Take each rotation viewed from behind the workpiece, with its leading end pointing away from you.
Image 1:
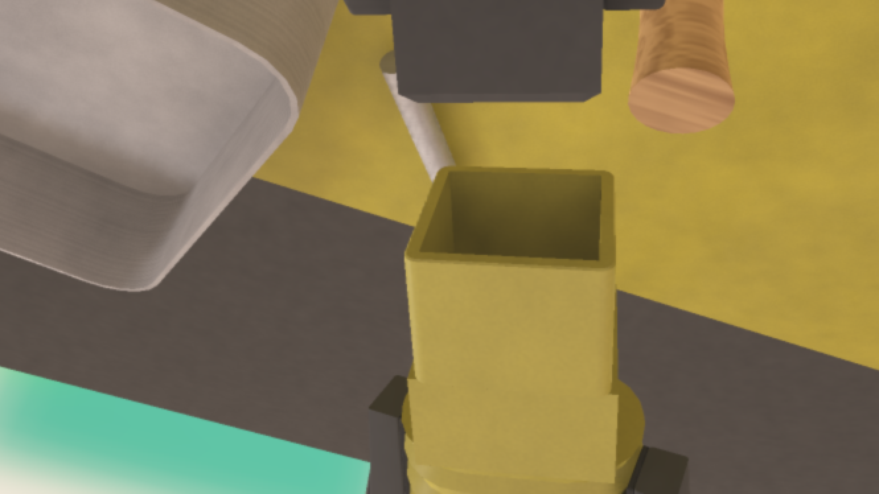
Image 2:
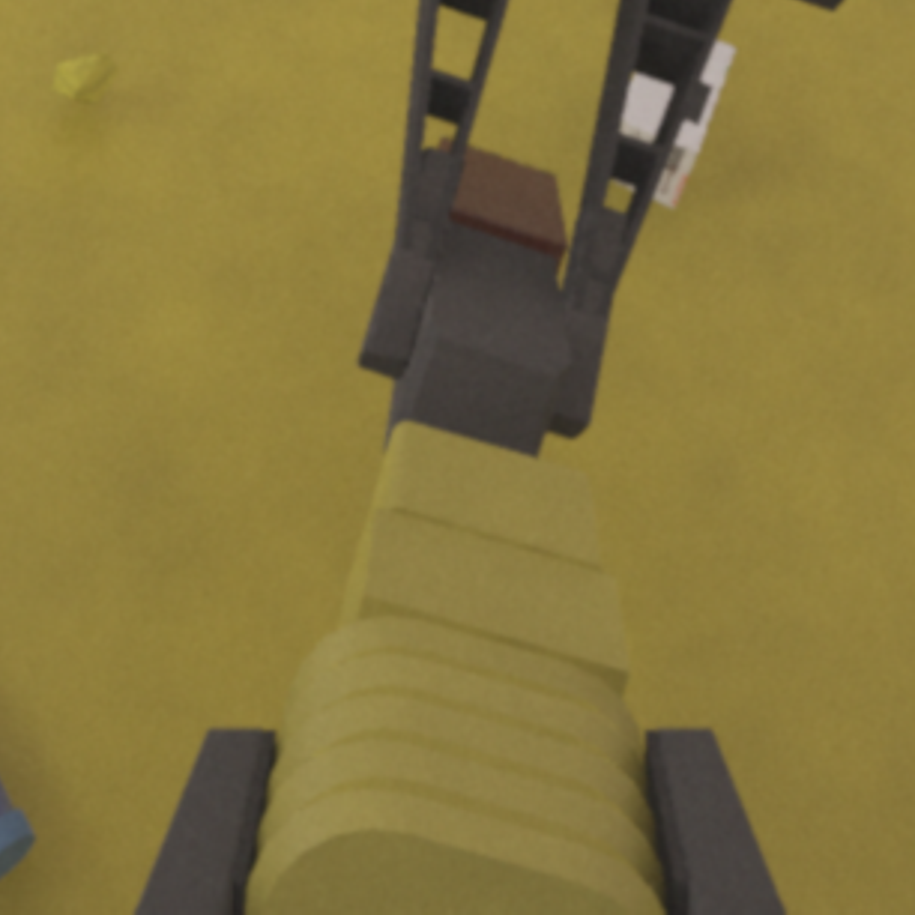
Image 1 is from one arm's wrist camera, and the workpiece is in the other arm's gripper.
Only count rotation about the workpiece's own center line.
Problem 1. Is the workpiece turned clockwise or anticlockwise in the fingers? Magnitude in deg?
clockwise, 16°
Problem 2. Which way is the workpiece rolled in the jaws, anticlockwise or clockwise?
clockwise
